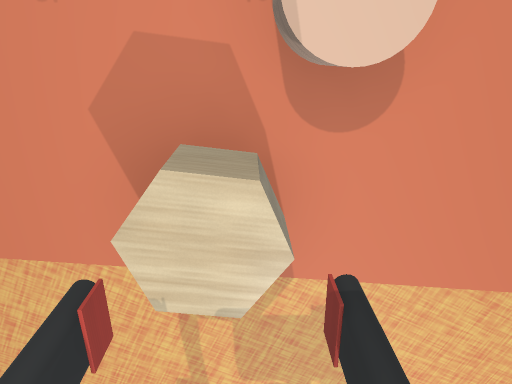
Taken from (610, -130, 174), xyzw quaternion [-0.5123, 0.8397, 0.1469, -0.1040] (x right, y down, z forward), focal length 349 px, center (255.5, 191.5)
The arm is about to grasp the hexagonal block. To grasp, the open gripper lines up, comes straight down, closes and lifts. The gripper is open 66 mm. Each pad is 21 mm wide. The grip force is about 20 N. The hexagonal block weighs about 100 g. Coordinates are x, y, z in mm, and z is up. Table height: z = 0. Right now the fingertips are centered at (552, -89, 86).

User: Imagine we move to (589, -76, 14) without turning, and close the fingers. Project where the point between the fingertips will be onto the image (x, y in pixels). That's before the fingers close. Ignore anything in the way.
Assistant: (165, 157)

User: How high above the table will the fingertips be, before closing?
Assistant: 14 mm

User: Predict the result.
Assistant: A finger hits the hexagonal block on the way in.

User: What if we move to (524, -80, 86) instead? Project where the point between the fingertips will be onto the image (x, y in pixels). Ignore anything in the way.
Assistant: (233, 375)

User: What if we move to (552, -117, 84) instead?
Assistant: (299, 264)

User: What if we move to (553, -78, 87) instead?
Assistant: (183, 317)

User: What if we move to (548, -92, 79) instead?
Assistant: (232, 295)
